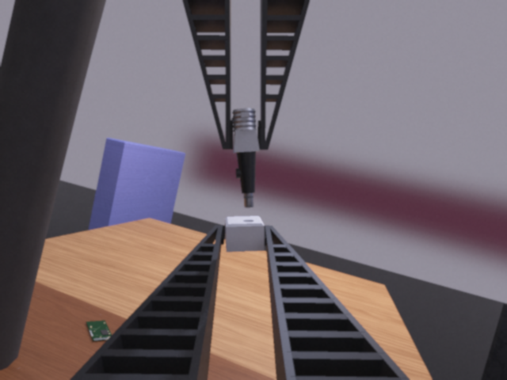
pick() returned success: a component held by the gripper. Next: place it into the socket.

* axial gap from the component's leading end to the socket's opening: 8 mm
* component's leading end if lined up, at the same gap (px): (248, 206)

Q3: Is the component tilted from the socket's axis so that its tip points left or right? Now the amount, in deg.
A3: right, 3°

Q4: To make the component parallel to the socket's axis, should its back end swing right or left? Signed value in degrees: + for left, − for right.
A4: -3

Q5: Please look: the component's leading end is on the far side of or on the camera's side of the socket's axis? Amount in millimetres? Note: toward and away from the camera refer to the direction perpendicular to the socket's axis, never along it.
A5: Can't tell exactly from this view: somewhere between 4 mm to the camera's side and 7 mm to the far side. A closer look or another angle would help.
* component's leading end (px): (249, 207)
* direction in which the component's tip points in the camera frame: [0.06, 1.00, 0.08]

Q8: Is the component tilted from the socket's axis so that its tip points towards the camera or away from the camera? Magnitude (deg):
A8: towards, 5°

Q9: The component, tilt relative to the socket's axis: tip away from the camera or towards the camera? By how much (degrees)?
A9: towards, 5°
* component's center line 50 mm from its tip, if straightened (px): (248, 117)
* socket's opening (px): (248, 220)
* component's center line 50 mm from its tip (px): (244, 118)
